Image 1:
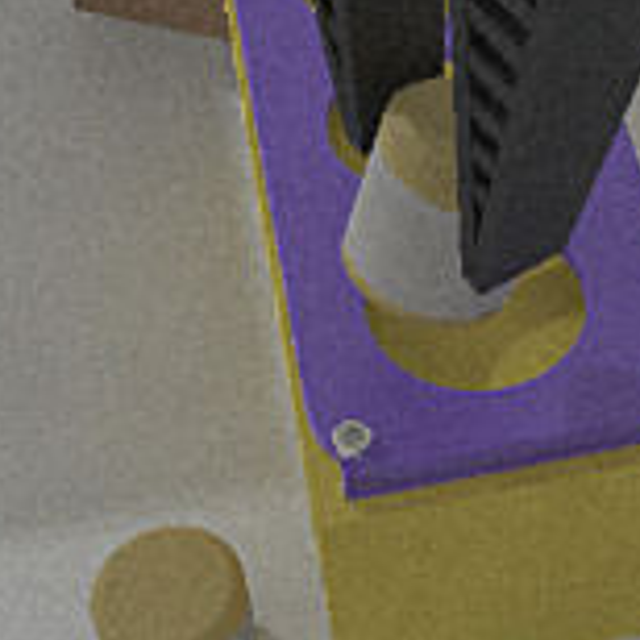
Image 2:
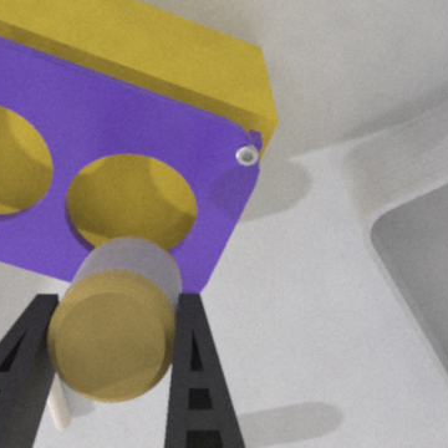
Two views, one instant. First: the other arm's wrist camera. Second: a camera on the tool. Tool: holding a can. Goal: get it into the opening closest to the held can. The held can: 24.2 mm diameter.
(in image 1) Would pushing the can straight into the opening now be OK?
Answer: Not yet. Tilt the can's back end 16° left and 9° closer to the camera, pivoting on its leading end. Shift the can 7.6 mm right and 6.7 mm farther from the camera. Then push it straight in.
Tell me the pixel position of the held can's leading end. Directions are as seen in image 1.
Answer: (423, 275)
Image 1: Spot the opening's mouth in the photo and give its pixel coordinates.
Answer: (476, 296)
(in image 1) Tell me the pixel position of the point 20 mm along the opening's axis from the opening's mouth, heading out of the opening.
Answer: (477, 210)
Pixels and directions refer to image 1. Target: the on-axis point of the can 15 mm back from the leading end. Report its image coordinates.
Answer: (453, 196)
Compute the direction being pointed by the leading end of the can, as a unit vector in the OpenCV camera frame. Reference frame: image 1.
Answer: [-0.32, 0.74, 0.59]
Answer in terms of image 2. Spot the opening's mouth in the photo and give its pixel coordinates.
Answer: (130, 212)
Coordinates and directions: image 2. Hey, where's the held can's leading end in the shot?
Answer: (130, 283)
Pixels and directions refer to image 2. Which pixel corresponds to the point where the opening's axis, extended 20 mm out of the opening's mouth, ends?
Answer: (117, 266)
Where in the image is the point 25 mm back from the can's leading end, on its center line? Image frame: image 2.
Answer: (112, 338)
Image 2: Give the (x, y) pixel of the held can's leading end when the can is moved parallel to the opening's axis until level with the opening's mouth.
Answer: (138, 244)
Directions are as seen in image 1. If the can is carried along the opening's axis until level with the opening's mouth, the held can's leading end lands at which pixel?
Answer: (425, 334)
